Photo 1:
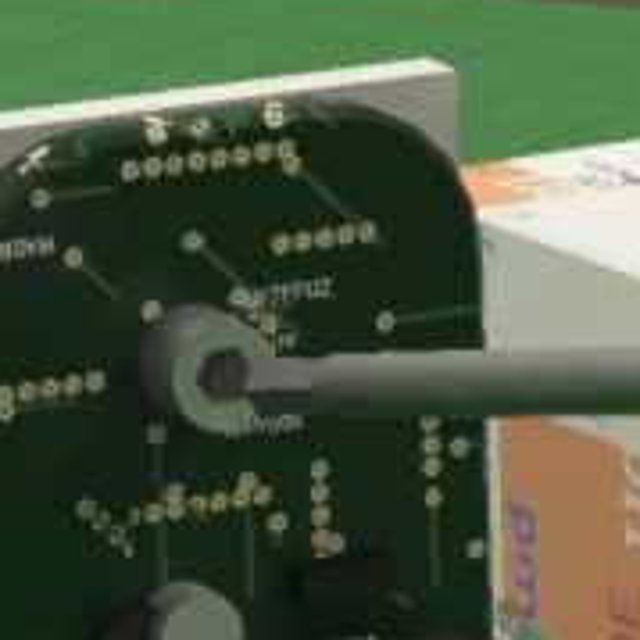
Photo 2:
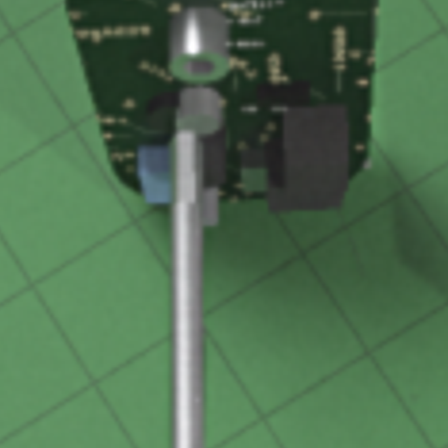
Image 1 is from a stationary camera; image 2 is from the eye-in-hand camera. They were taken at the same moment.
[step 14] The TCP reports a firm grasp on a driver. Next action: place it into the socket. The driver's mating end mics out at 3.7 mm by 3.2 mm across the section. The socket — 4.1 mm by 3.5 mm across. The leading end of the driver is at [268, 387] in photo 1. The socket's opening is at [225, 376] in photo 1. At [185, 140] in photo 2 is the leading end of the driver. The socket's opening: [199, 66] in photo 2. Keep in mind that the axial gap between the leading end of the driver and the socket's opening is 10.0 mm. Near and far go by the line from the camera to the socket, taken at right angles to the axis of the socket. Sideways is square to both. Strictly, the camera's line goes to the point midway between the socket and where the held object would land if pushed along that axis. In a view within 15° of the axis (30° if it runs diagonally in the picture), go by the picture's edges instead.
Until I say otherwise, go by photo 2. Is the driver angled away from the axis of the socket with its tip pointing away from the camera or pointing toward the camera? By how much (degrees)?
away, 13°

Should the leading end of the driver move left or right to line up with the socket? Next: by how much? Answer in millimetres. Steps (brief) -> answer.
Tip at [185, 140], socket at [199, 66]
Gap along the axis ≈ 10.0 mm
Pushed straight in, it lands at [184, 59]
Its miss has a component of 14.9 px left
Scale that way ≈ 8.53 px/mm
Offset = 14.9 / 8.53 = 1.7 mm
Answer: right, 1.7 mm

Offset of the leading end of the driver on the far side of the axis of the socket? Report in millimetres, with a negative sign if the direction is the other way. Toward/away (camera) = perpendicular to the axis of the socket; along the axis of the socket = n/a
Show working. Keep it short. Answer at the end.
Photo 2: tip at [185, 140], socket at [199, 66]
Photo 1: tip at [268, 387], socket at [225, 376]
Let g be the gap along the axis, d the offset away from photo 2's camera, and s the offset to the right in photo 2
s ≈ -1.7 mm
In photo 2 it looks 7.9 mm out along the axis: 0.87 g + 0.49 d = 7.9
In photo 1 it looks -0.6 mm across the axis (down is positive): 0.88 d - 0.48 s = -0.6
Solving: g = 10.0 mm, d = -1.6 mm
Answer: -1.6
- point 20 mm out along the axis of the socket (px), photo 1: [366, 450]
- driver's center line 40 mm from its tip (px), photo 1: [578, 382]
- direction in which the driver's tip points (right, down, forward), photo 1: [-0.43, 0.00, 0.90]
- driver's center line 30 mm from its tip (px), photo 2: [187, 363]
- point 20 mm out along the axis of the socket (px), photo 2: [202, 228]
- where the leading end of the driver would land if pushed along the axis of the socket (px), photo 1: [200, 351]

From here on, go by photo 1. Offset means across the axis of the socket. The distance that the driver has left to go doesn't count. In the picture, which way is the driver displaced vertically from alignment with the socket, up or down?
Up

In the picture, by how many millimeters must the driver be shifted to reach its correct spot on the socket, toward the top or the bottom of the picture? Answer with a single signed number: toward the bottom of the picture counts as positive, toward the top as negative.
+0.6 mm
